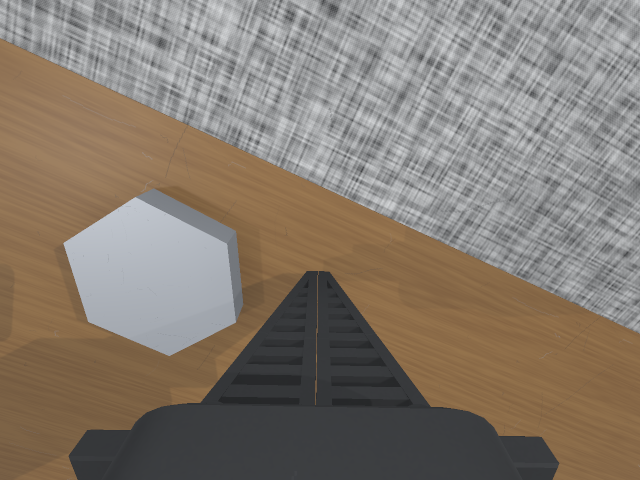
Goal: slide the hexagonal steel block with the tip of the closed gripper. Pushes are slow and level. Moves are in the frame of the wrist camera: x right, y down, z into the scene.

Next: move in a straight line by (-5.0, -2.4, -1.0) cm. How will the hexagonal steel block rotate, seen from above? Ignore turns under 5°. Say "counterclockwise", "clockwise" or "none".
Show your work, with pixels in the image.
The push goes from (317, 282) to (183, 221).
In the image, it goes mostly left.
The center of mass is at (161, 276).
The push's line passes above the center of mass.
Pushing left, above the center of mass, turns it counterclockwise.
Answer: counterclockwise
